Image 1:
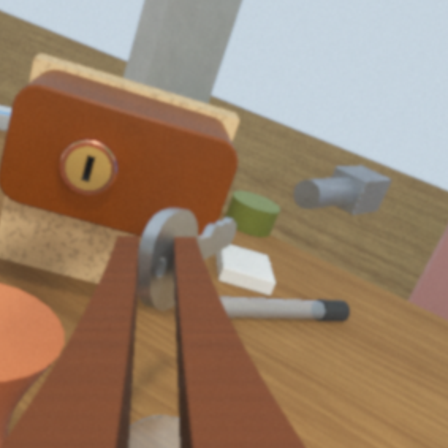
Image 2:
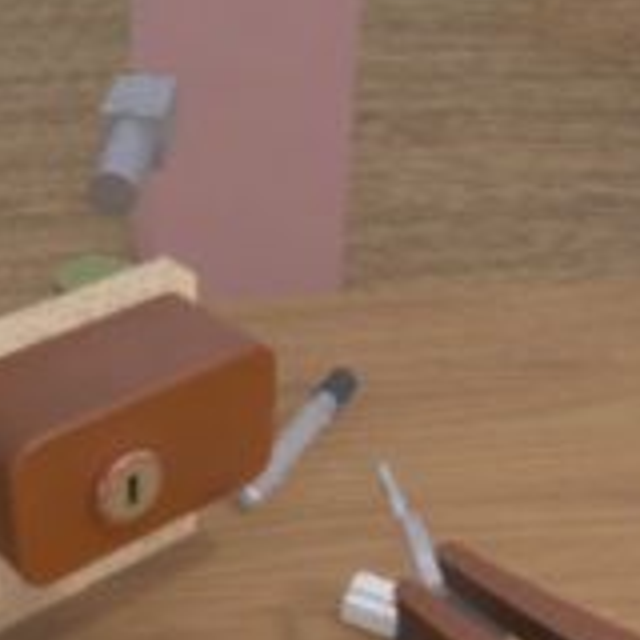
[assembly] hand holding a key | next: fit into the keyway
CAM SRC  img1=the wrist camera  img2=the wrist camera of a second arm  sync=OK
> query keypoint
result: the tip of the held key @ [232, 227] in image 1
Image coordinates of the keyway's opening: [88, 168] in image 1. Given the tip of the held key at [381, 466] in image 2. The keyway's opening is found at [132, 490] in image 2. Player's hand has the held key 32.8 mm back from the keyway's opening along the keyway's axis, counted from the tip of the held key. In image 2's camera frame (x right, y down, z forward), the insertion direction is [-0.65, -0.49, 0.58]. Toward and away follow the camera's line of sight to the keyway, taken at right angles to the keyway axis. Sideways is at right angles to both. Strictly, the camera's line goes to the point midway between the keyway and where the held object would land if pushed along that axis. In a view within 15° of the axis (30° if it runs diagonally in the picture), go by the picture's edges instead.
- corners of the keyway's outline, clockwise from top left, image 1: [87, 154], [95, 157], [88, 182], [80, 179]
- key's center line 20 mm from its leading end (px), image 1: [197, 244]
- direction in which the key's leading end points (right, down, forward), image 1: [0.48, -0.19, 0.85]
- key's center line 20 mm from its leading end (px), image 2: [405, 526]
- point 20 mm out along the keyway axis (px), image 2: [192, 537]
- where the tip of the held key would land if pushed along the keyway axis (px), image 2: [276, 398]
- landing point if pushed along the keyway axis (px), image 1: [220, 185]

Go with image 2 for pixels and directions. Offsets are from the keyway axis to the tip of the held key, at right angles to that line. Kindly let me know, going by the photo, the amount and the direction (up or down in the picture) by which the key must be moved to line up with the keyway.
Down, 34.1 mm

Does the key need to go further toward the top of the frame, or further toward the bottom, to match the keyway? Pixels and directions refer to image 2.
Further toward the bottom

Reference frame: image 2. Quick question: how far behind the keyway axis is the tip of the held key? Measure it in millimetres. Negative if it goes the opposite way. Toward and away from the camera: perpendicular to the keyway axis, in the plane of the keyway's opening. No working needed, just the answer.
22.1

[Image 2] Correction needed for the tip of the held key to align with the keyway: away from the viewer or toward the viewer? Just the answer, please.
toward

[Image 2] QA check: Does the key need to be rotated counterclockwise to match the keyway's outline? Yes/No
No

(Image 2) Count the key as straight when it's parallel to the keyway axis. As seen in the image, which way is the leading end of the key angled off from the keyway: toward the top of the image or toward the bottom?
top

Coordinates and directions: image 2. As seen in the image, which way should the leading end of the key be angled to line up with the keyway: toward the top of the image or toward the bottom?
bottom

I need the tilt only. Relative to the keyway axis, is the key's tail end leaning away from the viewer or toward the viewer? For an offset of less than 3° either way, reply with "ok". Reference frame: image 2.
toward

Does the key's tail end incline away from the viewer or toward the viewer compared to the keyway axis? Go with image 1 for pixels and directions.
toward

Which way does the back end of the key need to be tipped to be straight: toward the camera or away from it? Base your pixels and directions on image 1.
The back end needs to be tipped away from the camera.

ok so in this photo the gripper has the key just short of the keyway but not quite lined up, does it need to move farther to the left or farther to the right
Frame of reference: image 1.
farther to the left
